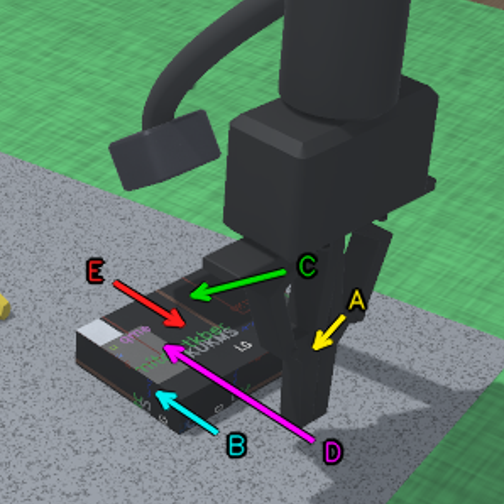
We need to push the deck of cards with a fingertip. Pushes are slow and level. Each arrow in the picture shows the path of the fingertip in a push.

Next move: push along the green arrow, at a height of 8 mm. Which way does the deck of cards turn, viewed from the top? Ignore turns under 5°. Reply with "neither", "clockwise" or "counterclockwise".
counterclockwise
